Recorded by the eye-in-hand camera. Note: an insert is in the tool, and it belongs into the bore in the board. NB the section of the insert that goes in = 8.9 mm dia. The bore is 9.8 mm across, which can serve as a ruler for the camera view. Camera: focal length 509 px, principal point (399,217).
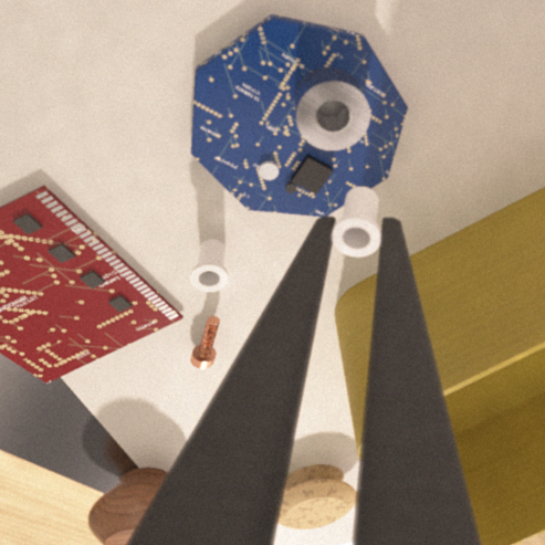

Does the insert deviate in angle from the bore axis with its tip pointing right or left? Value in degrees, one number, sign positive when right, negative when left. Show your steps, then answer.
Tip at (362,200)
10 mm back along its center line: (358,222)
If it were straight, that would be at (368,221)
The difference has a component of 9.6 px left
At about 3.91 px/mm, that's 9.6 / 3.91 = 2.5 mm
Its rear end leans asin(2.5 / 10) = 14° that way, so its tip points right
=> 14
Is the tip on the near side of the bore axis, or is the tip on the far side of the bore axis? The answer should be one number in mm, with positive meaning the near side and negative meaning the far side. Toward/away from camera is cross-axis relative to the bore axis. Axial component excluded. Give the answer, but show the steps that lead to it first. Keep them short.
Tip at (362,200), bore at (333,117)
Gap along the axis ≈ 24.7 mm
Pushed straight in, it lands at (349,157)
Its miss has a component of 43.1 px to the far side
Scale that way ≈ 3.0 px/mm
Offset = 43.1 / 3.0 = 14.4 mm
=> -14.4
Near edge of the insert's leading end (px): (358,186)
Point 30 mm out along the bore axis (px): (348,166)
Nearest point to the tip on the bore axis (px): (345,156)
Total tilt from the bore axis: 14 degrees
